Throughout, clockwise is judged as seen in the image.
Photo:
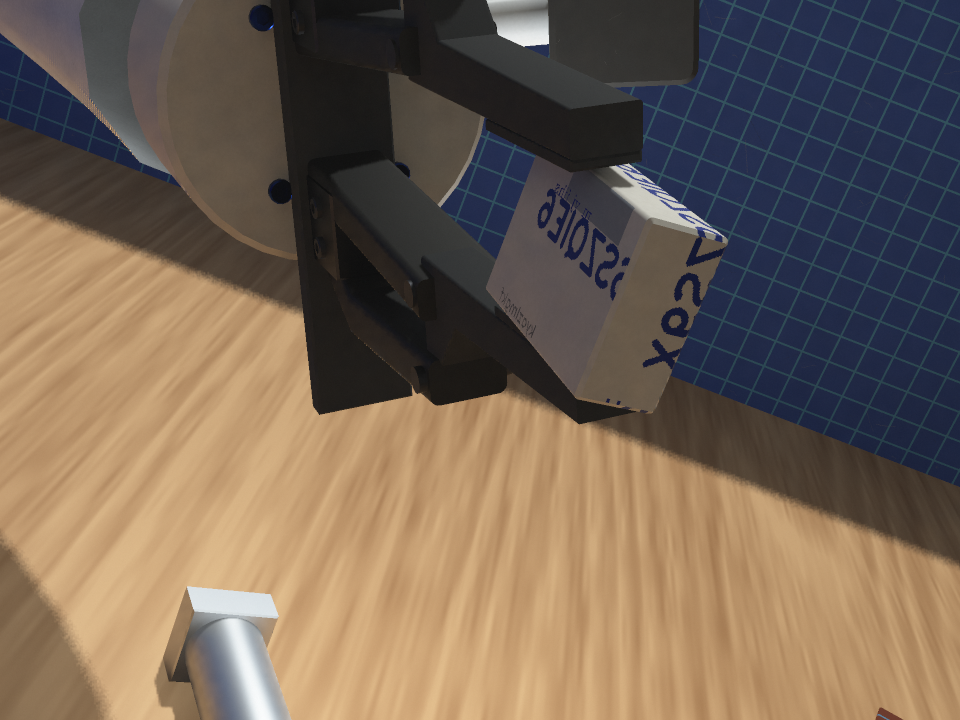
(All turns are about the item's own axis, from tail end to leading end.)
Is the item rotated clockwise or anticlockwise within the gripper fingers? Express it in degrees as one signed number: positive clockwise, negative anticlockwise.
+22

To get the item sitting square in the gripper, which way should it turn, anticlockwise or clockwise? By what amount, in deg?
22° anticlockwise
